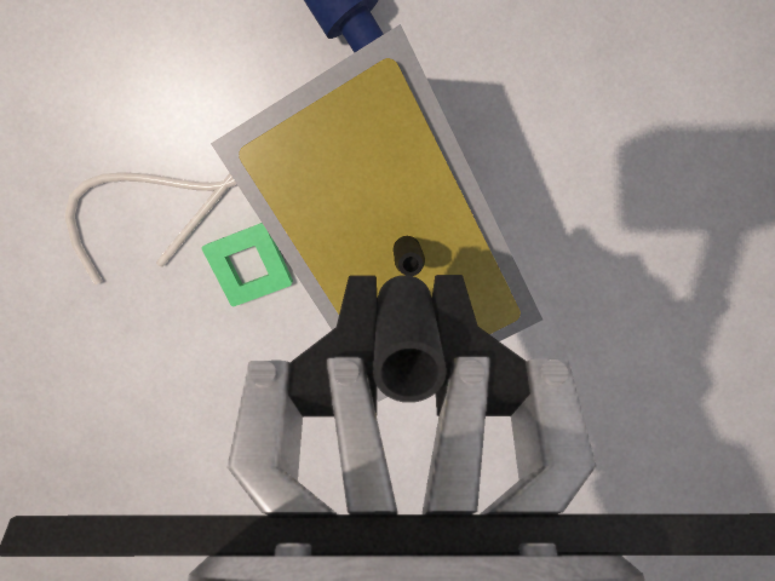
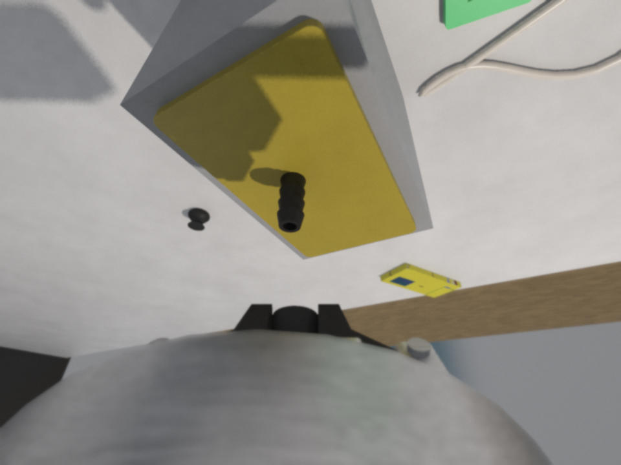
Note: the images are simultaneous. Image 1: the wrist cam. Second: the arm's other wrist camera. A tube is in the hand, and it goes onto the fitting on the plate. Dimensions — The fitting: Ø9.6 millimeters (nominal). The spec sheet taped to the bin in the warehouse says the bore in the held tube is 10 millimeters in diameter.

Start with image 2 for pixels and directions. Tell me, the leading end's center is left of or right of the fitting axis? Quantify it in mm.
Right, 3.4 mm
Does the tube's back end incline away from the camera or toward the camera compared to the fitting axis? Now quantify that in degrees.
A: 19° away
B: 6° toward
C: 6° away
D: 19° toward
B
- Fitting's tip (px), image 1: (410, 264)
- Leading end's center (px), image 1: (404, 299)
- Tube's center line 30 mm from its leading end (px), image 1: (409, 371)
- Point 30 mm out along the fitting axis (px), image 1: (418, 296)
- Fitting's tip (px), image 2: (289, 226)
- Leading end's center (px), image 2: (295, 314)
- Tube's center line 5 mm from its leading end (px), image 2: (294, 332)
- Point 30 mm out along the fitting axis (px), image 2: (283, 314)
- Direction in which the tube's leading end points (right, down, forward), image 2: [0.00, -0.78, 0.62]
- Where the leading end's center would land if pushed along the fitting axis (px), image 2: (300, 226)
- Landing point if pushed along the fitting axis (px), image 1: (399, 266)
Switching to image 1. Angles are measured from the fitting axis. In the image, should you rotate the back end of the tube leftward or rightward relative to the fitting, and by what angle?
Rightward, 2°
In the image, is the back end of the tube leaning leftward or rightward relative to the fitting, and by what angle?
Leftward, 2°
